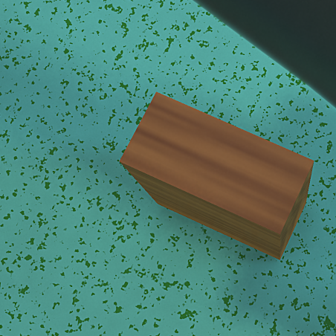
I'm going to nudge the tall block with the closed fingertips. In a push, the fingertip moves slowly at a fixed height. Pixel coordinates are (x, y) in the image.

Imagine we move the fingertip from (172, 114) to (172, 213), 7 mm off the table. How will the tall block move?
It slides, and turns counterclockwise by about 35° (seen from above).
